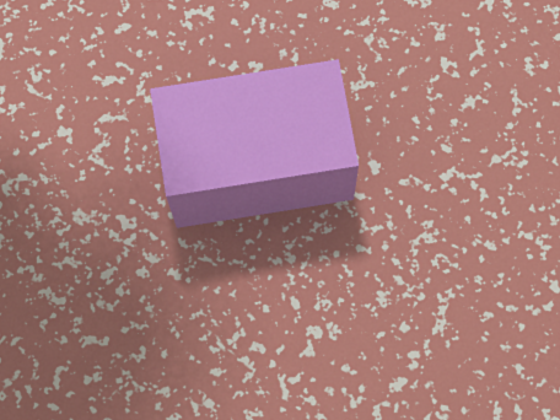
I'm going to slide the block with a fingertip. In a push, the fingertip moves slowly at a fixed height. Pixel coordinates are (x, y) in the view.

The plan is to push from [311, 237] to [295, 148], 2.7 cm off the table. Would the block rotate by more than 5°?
Yes
